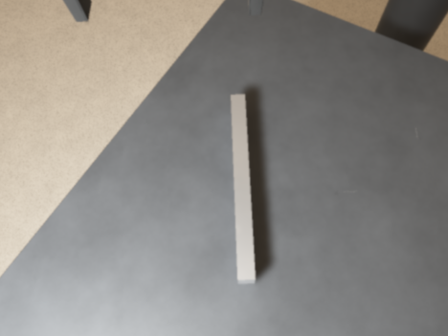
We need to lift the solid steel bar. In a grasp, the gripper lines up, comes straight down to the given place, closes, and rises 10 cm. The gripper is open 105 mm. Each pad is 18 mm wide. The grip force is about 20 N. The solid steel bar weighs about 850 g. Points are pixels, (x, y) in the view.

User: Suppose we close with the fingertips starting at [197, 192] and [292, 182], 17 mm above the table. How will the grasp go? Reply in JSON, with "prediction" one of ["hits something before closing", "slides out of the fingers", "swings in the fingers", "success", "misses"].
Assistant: {"prediction": "success"}
